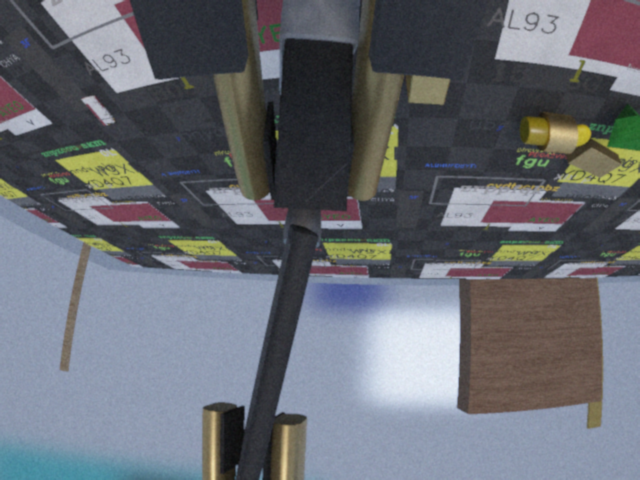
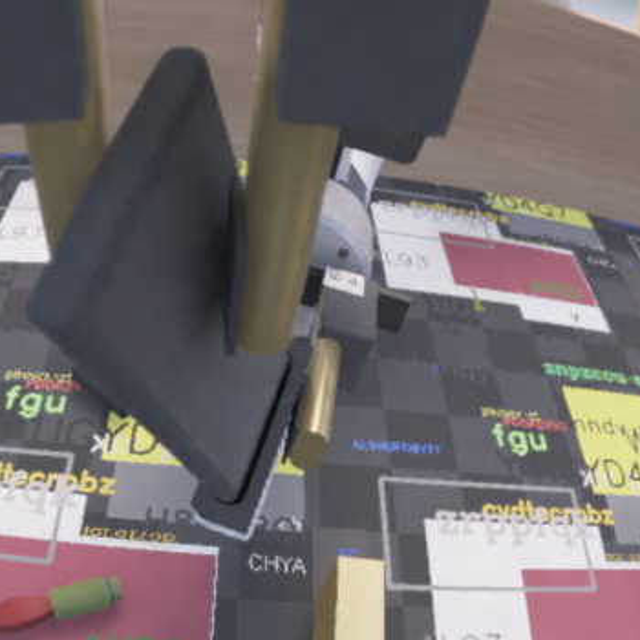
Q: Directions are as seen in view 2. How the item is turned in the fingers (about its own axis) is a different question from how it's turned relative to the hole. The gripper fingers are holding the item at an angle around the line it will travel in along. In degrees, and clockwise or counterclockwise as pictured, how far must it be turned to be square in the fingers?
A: 22 degrees, counterclockwise
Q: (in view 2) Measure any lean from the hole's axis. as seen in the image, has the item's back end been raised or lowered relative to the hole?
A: it's been raised.
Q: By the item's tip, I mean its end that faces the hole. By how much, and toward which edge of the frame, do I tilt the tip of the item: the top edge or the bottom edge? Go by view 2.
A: 5° toward the top edge
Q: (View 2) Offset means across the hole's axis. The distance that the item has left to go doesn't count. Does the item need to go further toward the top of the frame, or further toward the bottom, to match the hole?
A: Further toward the top
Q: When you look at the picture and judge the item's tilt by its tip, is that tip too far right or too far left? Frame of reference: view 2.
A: The tip is too far right.
